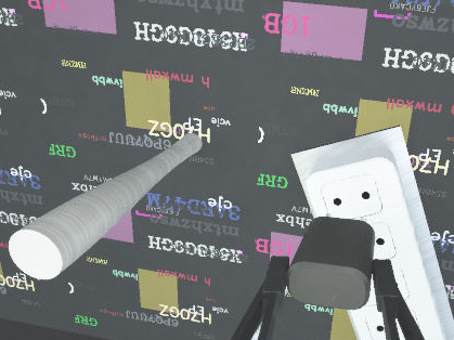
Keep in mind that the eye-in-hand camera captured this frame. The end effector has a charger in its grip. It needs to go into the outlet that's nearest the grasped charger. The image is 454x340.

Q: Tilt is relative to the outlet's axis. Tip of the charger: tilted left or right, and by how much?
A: Right by 3°
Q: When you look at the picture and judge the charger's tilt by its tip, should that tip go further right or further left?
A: The tip should go further left.
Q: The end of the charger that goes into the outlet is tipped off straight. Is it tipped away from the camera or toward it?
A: away
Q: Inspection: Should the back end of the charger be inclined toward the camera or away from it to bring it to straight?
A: The back end should be inclined 4° away from the camera.
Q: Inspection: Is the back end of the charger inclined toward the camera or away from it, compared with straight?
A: The back end is inclined 4° toward the camera.
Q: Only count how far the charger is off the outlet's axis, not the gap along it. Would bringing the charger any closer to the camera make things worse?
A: Yes
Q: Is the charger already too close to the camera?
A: Yes
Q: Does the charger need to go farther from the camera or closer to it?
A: Farther from the camera, by 3.8 mm.
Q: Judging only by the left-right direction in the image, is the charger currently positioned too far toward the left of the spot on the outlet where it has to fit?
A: Yes
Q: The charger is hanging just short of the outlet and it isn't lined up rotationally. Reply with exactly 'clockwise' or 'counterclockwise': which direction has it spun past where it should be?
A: clockwise
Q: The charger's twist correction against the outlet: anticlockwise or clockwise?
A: The twist correction is anticlockwise.
